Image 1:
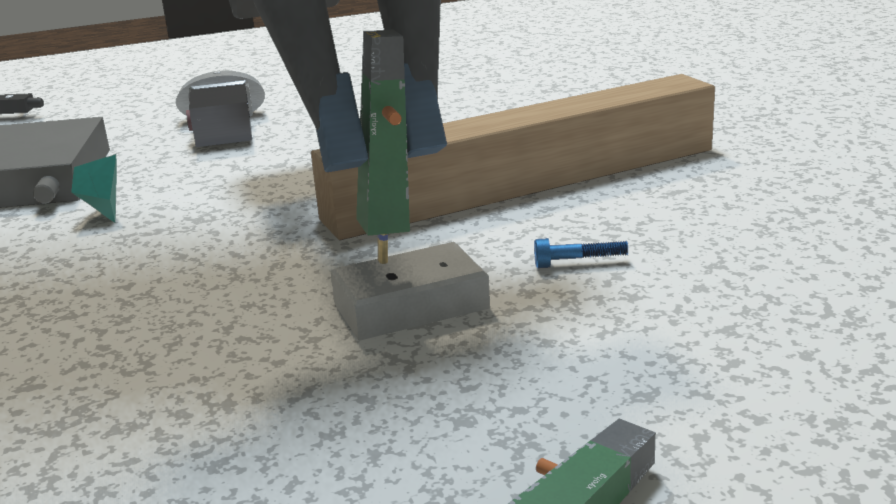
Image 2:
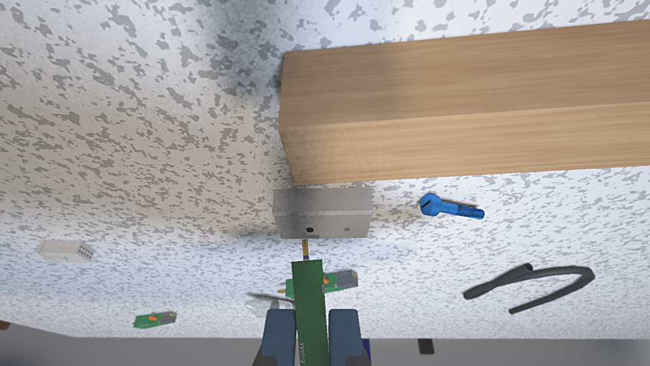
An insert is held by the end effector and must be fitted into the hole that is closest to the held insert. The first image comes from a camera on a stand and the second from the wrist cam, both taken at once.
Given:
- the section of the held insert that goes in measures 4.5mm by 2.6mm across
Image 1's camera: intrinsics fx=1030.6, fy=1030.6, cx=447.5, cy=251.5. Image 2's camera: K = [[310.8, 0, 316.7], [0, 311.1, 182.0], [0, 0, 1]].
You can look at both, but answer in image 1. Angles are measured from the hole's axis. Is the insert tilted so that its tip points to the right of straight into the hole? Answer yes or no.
no
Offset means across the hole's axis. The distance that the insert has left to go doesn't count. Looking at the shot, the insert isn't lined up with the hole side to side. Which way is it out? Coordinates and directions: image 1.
Left
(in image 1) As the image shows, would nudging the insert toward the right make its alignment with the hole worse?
No
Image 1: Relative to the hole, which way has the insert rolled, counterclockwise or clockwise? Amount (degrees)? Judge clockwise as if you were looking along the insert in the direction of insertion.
Can't tell exactly from this view: probably between 29° clockwise and 1° counterclockwise. A closer look or another angle would help.
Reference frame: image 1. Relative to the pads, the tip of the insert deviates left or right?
Left
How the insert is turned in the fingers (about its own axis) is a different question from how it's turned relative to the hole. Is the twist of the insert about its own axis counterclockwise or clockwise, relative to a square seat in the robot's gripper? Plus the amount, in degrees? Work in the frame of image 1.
Can't tell exactly from this view: somewhere between 19° clockwise and 11° counterclockwise. A closer look or another angle would help.
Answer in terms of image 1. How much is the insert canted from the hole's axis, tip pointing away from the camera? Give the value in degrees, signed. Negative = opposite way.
-2
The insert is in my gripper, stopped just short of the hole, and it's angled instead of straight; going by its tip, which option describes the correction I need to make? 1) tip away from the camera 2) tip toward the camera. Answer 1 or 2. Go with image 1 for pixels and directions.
1
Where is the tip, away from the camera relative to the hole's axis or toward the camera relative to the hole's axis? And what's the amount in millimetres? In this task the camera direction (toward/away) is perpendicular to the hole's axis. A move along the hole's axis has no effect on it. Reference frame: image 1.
Toward, 0.3 mm
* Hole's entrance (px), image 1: (391, 276)
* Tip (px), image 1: (382, 261)
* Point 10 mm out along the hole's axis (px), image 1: (388, 246)
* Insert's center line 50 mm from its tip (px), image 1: (382, 93)
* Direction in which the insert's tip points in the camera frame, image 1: [-0.03, 0.92, 0.39]
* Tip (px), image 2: (304, 241)
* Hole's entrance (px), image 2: (310, 229)
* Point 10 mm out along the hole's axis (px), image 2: (309, 251)
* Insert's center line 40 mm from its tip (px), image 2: (312, 343)
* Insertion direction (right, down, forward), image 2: [0.00, -0.83, 0.56]
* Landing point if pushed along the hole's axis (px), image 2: (305, 229)
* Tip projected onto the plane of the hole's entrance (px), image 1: (384, 277)
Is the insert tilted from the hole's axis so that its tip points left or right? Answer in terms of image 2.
Left
